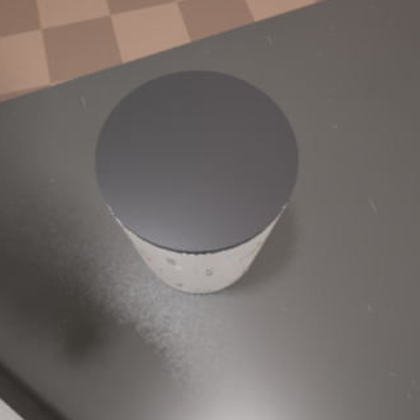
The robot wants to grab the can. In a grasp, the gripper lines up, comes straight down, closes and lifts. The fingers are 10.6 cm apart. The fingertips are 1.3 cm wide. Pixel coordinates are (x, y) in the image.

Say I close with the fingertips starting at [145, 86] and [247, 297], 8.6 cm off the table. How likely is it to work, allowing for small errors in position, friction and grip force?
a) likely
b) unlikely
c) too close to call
a
